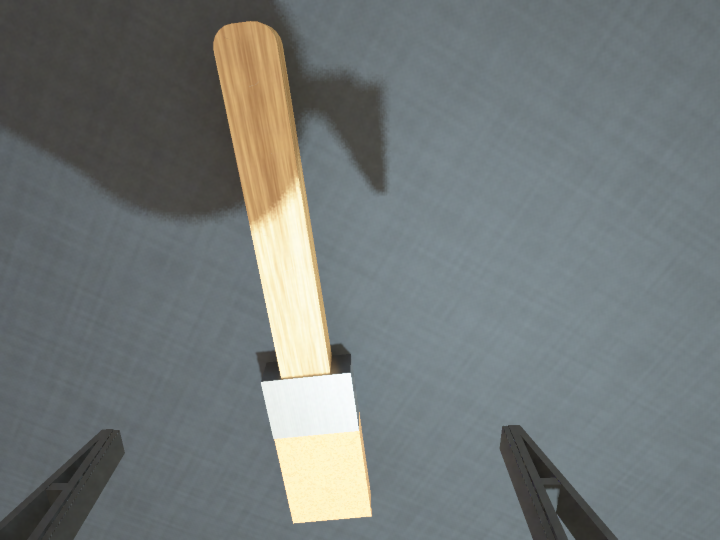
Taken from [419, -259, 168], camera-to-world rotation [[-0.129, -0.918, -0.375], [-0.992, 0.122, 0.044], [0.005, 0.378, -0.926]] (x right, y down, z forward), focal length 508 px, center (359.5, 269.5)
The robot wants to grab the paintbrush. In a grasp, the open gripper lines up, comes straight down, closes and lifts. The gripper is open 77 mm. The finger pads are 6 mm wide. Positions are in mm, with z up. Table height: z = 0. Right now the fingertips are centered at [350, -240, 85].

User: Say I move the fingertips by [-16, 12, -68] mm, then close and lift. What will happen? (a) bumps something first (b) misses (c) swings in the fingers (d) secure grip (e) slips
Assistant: b
